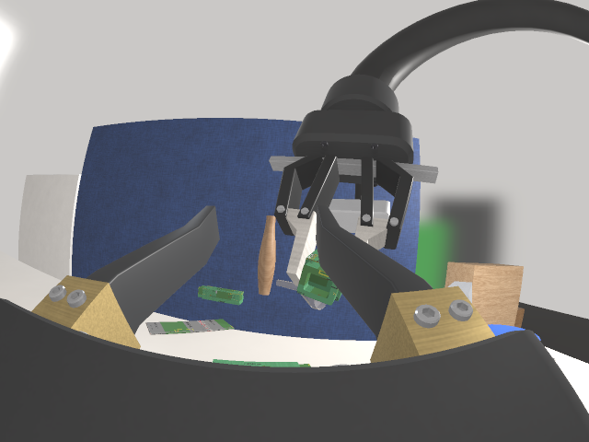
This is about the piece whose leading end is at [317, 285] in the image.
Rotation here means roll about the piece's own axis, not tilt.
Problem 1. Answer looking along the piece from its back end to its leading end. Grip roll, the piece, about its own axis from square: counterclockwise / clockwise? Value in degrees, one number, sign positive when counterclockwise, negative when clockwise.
10
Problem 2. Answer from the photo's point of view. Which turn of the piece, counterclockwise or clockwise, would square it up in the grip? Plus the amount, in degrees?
10° counterclockwise
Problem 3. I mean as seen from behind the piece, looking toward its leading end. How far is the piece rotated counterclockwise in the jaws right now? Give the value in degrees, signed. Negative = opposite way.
10
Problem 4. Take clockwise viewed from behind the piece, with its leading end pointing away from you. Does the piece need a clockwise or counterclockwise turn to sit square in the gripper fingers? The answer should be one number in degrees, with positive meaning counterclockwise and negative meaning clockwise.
-10
